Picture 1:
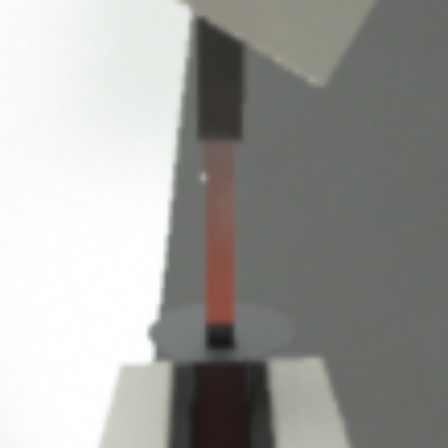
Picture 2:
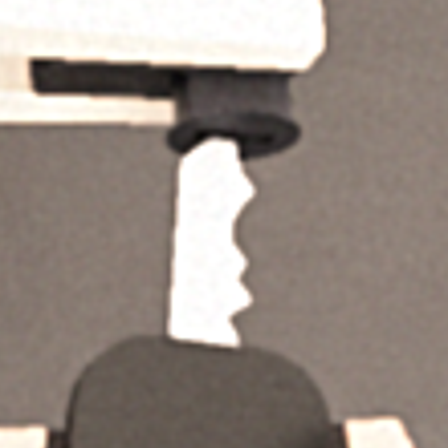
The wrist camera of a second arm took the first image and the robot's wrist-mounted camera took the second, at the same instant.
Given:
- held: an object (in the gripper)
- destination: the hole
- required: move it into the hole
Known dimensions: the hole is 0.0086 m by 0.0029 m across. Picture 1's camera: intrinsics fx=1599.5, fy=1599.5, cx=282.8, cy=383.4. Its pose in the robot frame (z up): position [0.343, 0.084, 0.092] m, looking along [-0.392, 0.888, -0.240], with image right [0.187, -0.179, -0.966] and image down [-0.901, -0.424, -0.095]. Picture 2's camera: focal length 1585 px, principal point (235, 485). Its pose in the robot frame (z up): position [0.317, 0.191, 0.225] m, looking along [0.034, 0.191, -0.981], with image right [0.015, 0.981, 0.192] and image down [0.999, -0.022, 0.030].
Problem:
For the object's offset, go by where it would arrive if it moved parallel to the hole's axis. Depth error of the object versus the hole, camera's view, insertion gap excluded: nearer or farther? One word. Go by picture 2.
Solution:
nearer
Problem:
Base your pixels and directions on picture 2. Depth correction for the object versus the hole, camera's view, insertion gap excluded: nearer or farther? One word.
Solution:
farther
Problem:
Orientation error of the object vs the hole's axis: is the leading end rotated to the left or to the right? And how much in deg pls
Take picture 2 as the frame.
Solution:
Right, 6°
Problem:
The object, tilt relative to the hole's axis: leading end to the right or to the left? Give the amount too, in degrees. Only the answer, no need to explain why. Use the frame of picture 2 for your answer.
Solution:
Right, 6°
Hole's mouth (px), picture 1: (219, 331)
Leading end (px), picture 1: (218, 328)
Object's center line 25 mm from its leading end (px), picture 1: (218, 75)
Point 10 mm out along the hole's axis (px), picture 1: (217, 232)
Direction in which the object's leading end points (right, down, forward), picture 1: [-0.02, 0.85, 0.53]
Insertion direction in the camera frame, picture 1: [0.00, 0.90, 0.43]
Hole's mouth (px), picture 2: (233, 136)
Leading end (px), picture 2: (219, 144)
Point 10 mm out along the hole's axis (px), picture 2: (238, 228)
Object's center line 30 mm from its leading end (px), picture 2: (201, 424)
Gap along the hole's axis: 1.0 mm
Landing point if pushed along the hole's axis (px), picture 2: (218, 135)
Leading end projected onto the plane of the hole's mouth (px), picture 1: (218, 338)
